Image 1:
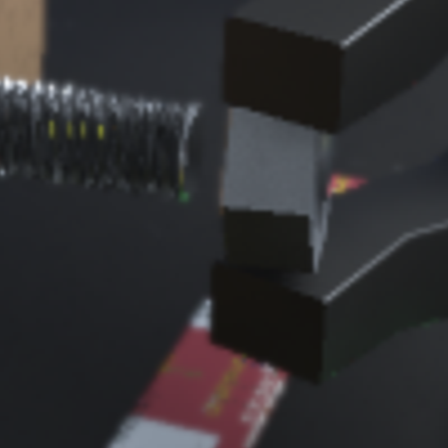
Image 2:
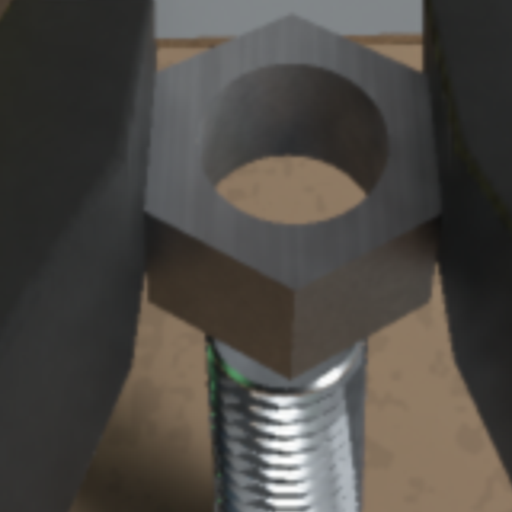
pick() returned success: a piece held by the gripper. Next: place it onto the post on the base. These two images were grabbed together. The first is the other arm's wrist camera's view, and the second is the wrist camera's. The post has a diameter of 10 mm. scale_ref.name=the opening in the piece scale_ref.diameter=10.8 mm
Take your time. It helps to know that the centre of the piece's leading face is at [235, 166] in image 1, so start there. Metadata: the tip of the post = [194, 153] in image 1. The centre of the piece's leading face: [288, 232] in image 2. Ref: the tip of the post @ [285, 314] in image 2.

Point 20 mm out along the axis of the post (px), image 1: [396, 181]
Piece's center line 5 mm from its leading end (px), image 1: [286, 171]
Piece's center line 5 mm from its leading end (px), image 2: [291, 179]
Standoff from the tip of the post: 0.46 cm
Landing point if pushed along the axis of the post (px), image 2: [289, 280]
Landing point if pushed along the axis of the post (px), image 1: [189, 160]
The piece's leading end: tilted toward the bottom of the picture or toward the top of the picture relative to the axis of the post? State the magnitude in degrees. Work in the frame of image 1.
Down, 2°
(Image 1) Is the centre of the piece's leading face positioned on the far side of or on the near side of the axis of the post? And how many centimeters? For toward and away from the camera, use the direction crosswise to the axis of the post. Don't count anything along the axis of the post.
Near side, 0.22 cm
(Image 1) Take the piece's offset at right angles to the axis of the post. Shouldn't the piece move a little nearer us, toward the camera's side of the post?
No
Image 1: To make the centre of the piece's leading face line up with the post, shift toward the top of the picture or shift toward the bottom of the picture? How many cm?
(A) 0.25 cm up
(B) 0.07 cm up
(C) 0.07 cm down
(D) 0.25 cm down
B
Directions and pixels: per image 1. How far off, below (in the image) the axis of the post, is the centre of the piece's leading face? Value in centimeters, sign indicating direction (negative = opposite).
+0.07
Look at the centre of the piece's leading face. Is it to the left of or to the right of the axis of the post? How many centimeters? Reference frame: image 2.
Right, 0.02 cm
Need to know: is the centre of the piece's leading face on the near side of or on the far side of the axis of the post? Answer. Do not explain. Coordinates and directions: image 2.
Far side
